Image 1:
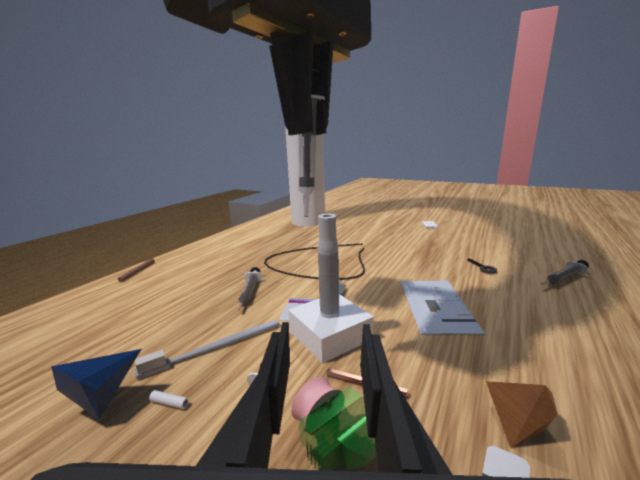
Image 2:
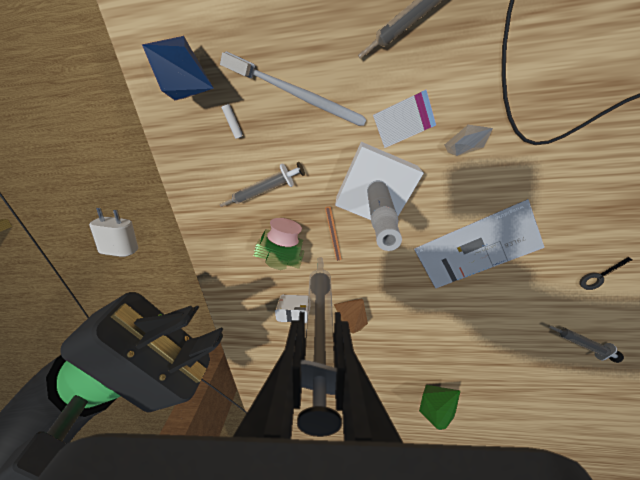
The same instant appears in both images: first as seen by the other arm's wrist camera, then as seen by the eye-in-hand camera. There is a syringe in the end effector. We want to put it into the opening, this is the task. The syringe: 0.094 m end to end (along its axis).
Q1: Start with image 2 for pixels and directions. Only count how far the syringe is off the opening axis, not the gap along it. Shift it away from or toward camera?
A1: Toward
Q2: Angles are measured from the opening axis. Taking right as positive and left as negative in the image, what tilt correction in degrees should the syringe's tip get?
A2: 5°
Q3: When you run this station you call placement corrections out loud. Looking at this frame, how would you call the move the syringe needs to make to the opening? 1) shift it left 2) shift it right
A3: 2
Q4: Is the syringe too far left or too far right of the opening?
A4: left
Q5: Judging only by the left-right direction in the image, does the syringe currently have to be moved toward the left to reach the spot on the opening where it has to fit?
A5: No
